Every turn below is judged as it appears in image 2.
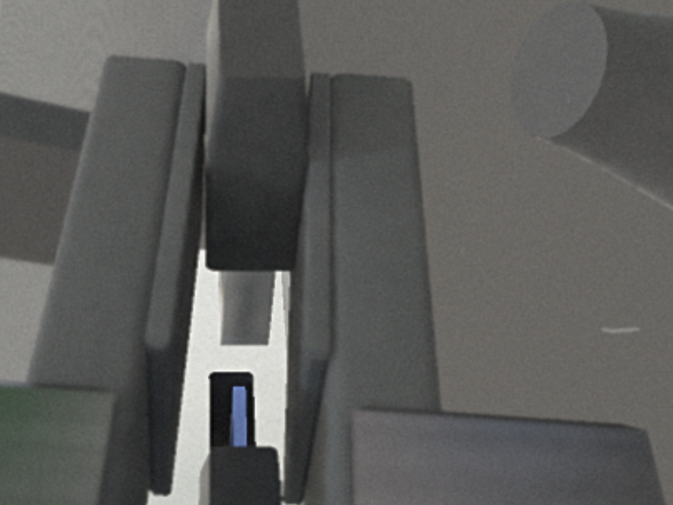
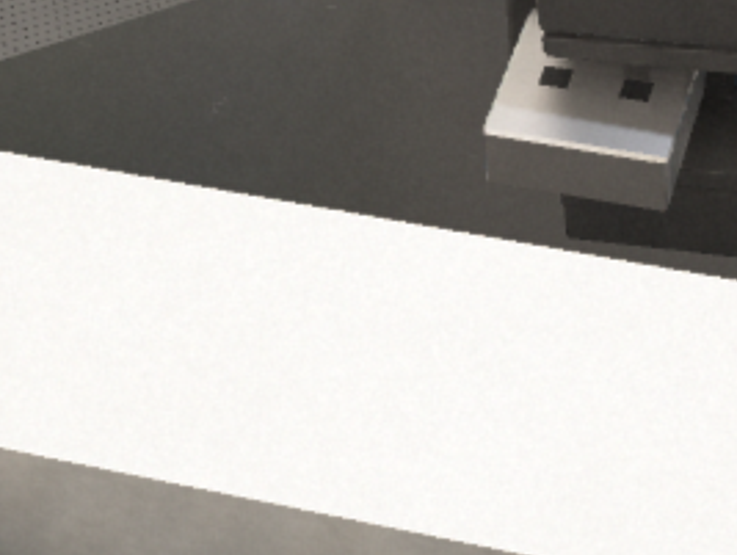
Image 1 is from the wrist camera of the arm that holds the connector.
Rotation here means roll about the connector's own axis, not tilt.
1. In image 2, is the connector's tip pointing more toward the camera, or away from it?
toward
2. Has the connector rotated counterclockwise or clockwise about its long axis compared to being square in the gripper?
clockwise
